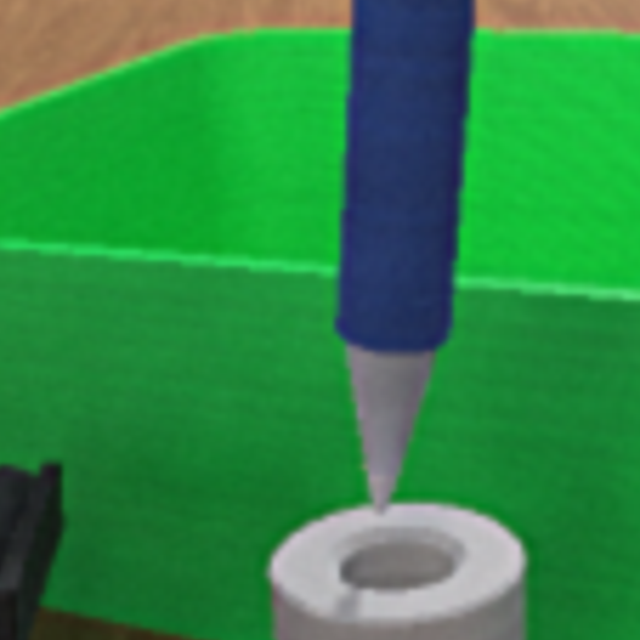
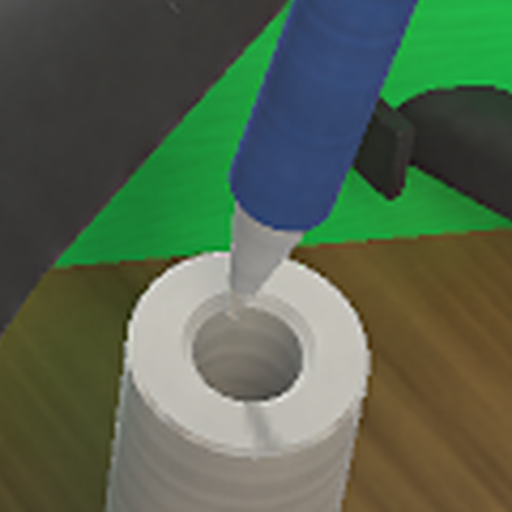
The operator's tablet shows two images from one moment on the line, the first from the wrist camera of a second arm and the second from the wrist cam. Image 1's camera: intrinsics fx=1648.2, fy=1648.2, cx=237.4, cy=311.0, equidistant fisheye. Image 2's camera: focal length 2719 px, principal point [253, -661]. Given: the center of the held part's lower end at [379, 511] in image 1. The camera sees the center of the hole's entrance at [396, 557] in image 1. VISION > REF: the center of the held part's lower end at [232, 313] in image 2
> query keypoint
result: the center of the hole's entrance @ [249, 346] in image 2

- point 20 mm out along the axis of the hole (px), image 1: [381, 298]
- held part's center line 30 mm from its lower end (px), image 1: [407, 117]
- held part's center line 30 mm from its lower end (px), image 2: [338, 43]
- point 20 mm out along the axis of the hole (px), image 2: [278, 169]
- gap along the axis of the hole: 3.1 mm
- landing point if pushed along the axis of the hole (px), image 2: [227, 340]
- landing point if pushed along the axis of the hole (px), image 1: [382, 549]

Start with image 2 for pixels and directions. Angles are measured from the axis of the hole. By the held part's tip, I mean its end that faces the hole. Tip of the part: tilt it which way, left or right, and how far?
8° to the right

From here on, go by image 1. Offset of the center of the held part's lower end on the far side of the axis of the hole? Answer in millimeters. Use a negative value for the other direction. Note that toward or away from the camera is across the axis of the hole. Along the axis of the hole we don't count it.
1.4

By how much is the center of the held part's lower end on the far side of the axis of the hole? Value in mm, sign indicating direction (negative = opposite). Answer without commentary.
1.4
